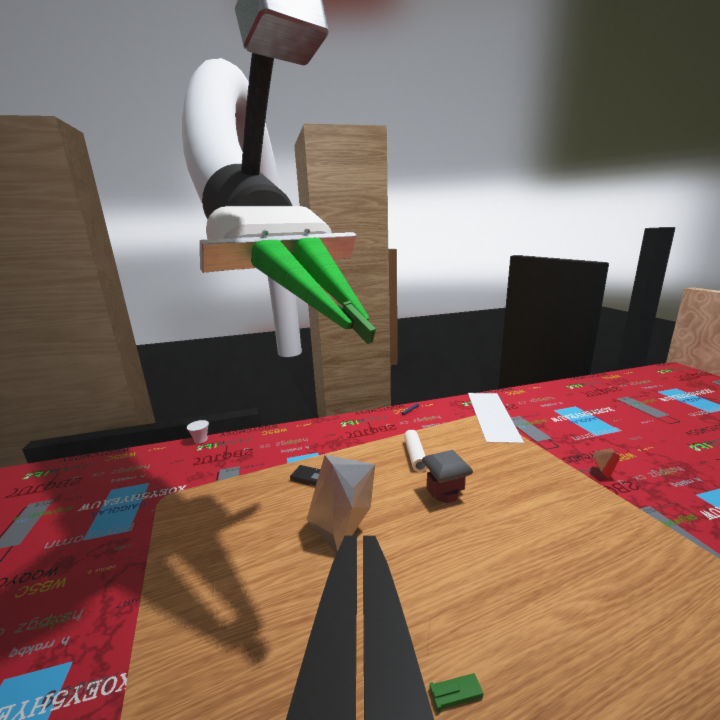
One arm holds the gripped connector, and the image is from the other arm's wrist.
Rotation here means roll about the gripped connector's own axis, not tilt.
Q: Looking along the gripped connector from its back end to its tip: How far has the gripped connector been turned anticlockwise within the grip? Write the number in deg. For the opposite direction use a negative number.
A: -8

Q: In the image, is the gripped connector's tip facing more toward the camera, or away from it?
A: Toward

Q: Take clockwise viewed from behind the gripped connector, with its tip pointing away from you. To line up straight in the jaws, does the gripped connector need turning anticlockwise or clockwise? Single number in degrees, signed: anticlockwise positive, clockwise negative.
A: 8
